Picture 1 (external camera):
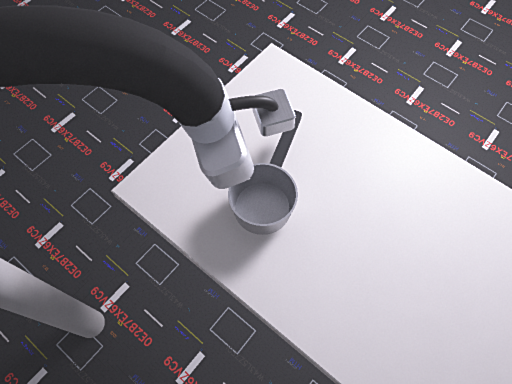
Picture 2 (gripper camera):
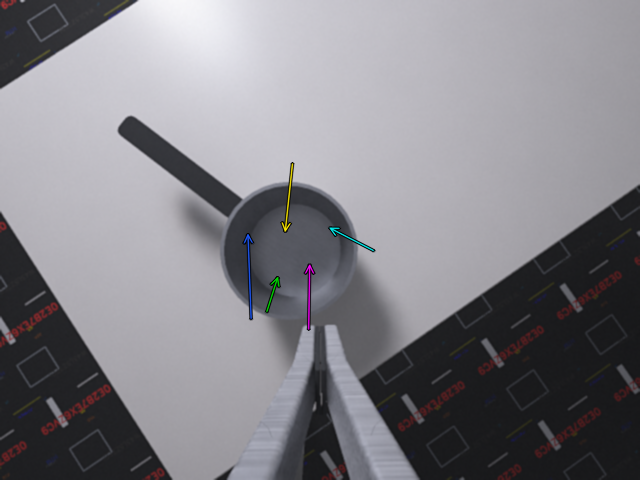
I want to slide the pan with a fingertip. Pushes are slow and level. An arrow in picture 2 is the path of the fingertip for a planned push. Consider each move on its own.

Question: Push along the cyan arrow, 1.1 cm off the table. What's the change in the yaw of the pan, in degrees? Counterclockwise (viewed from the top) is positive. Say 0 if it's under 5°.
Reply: 10

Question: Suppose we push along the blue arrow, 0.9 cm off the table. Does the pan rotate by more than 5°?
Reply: Yes

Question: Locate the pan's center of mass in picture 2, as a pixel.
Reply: (285, 244)

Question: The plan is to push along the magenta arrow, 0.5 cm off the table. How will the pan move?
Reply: It slides, and turns counterclockwise by about 15° (seen from above).
